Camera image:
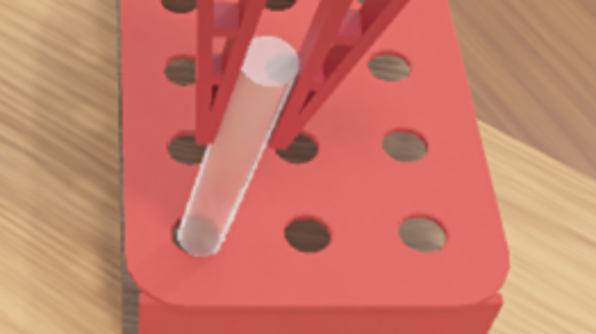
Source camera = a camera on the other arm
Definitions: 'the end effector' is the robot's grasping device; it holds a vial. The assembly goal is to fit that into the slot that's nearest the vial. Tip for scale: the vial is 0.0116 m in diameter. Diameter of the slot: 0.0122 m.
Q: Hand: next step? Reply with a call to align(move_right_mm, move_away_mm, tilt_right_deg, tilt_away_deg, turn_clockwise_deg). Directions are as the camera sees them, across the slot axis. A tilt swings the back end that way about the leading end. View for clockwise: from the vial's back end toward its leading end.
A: align(-1.4, 2.1, -6, 9, 0)
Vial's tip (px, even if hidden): (199, 238)
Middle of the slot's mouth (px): (194, 233)
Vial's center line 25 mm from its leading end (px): (216, 196)
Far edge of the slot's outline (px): (196, 215)
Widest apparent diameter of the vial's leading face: 41 px
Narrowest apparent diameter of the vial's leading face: 36 px
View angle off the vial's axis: 26.0°
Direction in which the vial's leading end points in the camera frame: [0.00, 0.43, 0.90]
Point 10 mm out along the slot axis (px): (197, 211)
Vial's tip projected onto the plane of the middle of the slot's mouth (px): (199, 240)
